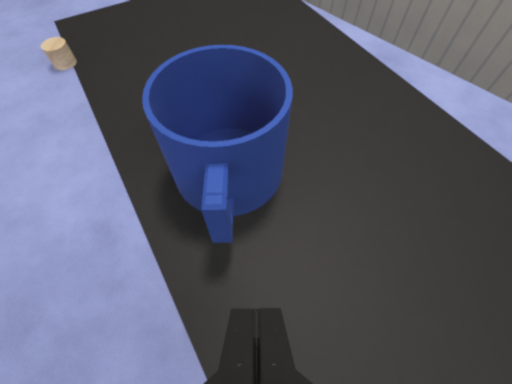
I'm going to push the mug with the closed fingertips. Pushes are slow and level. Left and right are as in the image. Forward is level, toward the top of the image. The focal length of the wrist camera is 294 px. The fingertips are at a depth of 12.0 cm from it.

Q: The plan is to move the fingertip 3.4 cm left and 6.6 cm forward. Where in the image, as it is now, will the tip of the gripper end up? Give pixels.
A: [191, 193]

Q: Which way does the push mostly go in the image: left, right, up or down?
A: up

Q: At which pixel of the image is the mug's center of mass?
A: [225, 148]

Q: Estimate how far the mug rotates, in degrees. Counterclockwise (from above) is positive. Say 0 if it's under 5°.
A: -7
